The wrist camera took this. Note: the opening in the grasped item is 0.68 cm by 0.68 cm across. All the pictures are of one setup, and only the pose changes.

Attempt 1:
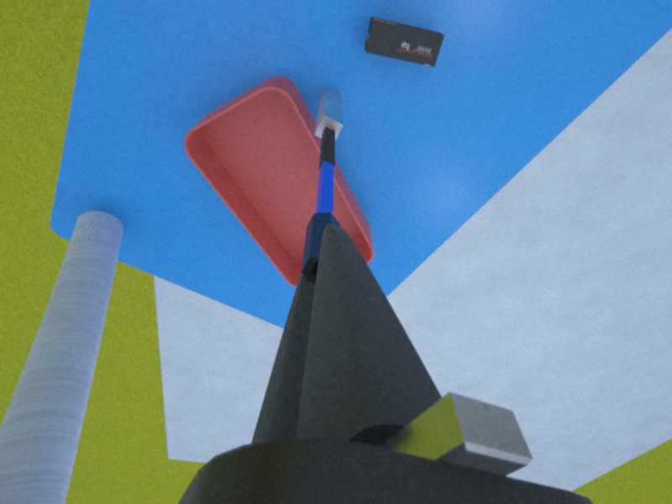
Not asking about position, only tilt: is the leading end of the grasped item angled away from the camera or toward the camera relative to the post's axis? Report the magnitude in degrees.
0°
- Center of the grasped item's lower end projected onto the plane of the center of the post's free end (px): (324, 213)
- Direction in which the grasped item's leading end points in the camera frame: [0.00, -0.61, 0.79]

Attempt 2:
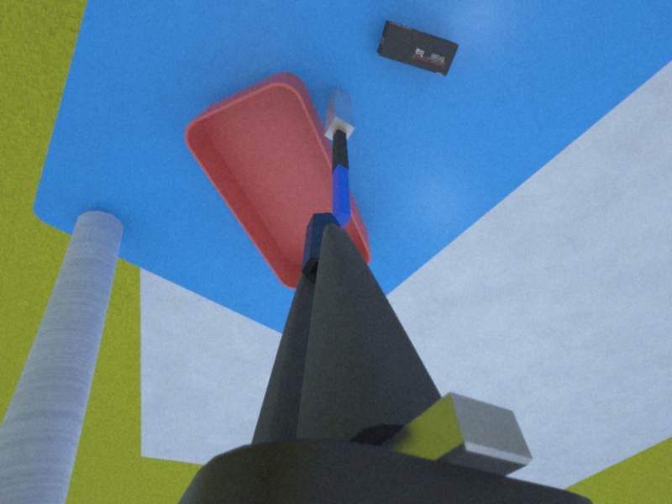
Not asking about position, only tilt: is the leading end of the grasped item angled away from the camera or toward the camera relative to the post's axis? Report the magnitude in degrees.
0°
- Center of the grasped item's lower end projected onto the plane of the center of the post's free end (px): (323, 220)
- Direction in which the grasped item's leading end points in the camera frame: [0.00, -0.61, 0.79]

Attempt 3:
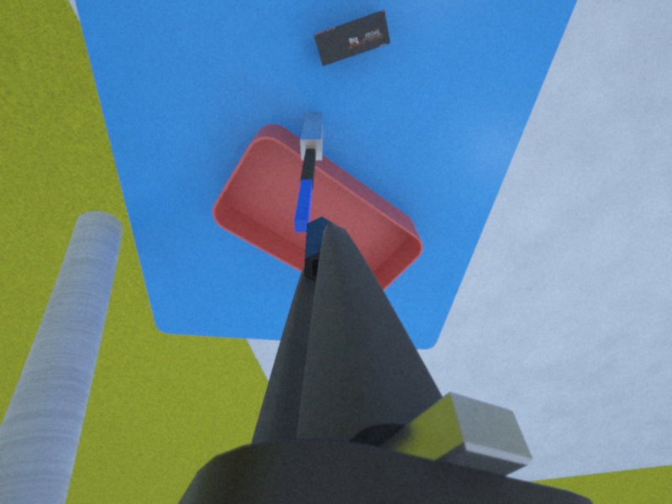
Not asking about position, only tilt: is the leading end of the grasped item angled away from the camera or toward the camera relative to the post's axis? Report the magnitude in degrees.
5° away
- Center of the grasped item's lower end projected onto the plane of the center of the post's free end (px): (321, 218)
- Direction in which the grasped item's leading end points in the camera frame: [-0.05, -0.49, 0.87]

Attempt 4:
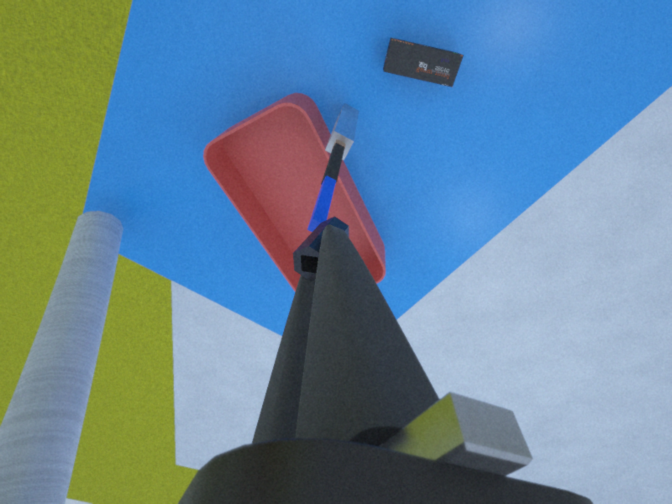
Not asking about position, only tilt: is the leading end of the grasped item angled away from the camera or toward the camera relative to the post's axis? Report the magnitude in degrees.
4° away
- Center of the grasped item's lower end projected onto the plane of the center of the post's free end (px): (336, 226)
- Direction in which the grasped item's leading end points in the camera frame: [0.30, -0.44, 0.85]

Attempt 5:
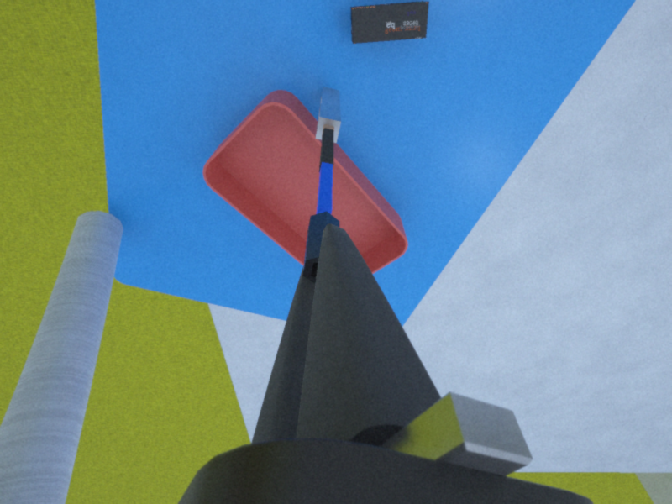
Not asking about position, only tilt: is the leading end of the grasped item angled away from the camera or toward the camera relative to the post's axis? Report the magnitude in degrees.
0°
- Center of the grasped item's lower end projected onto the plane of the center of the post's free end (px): (324, 214)
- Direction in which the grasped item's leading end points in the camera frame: [0.00, -0.61, 0.79]

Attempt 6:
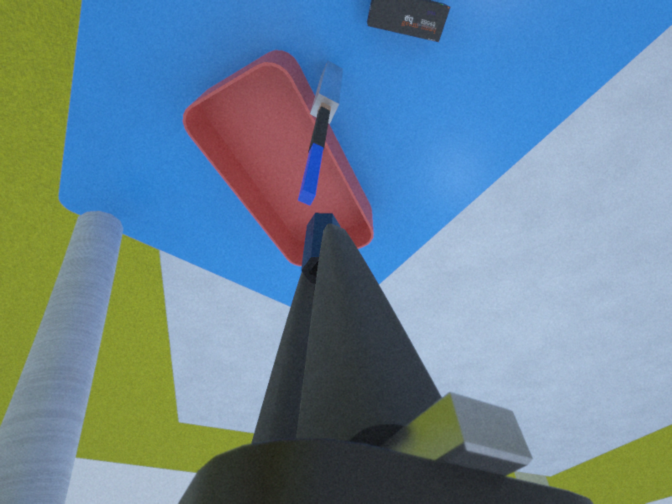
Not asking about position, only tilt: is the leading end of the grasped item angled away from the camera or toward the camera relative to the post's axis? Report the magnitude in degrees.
4° away
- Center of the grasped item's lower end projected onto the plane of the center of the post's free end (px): (325, 205)
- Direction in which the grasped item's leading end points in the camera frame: [0.00, -0.61, 0.79]

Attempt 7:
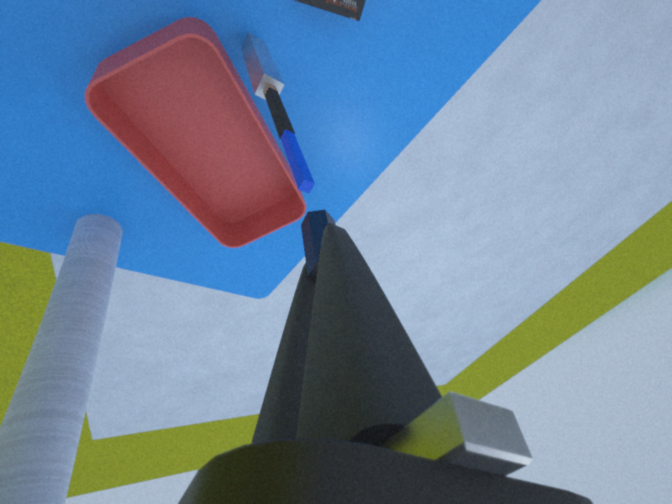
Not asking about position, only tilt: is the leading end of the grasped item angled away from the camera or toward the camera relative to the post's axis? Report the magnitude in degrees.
6° away
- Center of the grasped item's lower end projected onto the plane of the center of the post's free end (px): (302, 182)
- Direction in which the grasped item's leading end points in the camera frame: [-0.16, -0.68, 0.72]

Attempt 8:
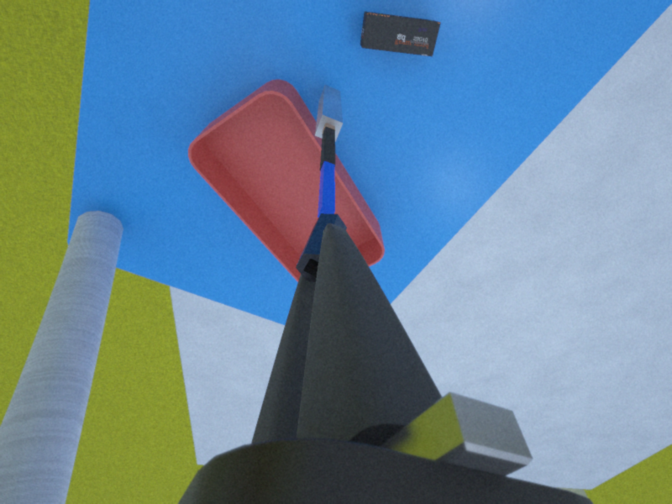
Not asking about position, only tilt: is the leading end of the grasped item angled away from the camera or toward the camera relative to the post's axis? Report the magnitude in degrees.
2° away
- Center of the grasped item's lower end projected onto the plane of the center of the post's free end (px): (330, 215)
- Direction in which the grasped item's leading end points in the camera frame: [0.17, -0.56, 0.81]
